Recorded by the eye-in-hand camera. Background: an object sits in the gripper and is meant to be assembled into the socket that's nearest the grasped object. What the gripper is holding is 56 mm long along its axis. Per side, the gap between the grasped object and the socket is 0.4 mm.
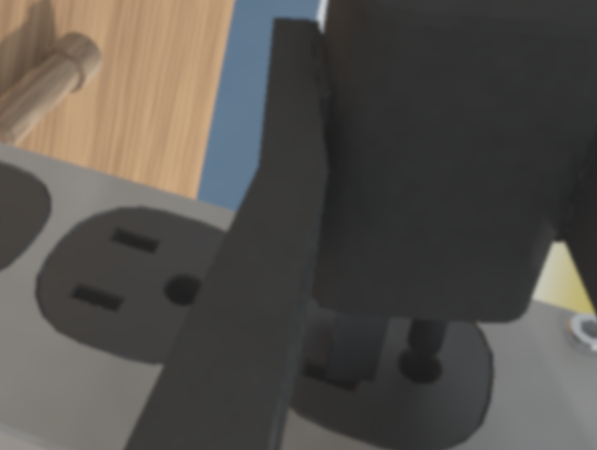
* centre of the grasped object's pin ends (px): (381, 342)
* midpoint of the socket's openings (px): (377, 351)
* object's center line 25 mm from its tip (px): (416, 201)
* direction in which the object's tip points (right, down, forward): [-0.08, 0.83, 0.55]
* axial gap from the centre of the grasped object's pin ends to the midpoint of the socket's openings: 0.22 cm
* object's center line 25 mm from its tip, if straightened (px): (415, 207)
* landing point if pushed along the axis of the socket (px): (378, 353)
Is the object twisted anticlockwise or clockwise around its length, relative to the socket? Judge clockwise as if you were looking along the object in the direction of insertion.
anticlockwise
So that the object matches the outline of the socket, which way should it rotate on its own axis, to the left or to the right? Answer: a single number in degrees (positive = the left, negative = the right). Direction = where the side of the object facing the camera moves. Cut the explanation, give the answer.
19
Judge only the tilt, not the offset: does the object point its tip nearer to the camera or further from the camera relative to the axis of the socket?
nearer
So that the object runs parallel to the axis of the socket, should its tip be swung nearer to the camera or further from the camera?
further
